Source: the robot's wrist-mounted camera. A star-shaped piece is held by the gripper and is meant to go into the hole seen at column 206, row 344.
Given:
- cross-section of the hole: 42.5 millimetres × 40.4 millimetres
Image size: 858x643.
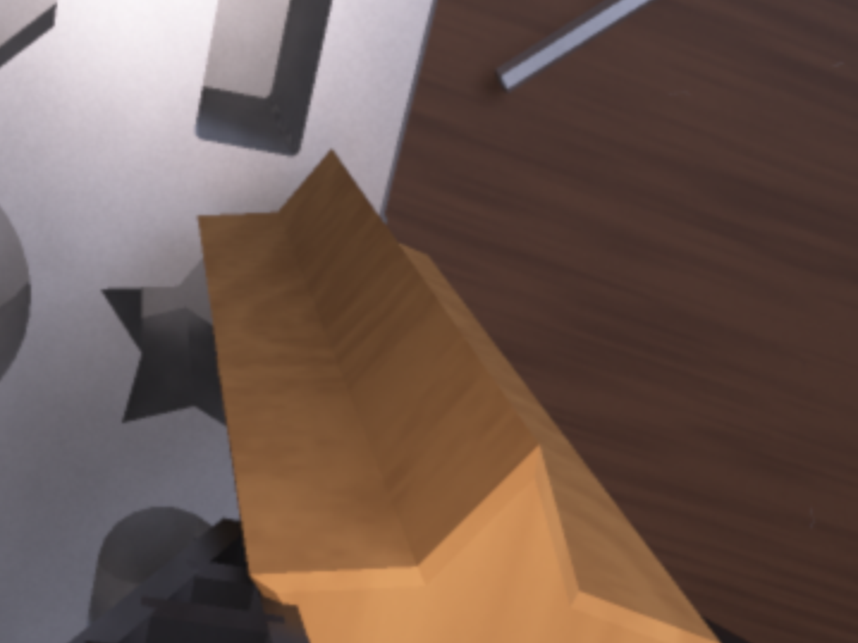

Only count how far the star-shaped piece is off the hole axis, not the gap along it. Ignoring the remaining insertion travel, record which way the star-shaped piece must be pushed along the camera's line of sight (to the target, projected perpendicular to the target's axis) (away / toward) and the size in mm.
Away, 11 mm
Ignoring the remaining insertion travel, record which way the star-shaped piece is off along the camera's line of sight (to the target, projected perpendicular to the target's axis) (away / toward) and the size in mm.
Toward, 11 mm
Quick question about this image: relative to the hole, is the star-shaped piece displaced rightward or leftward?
It's displaced rightward.
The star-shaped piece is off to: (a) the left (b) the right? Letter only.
b
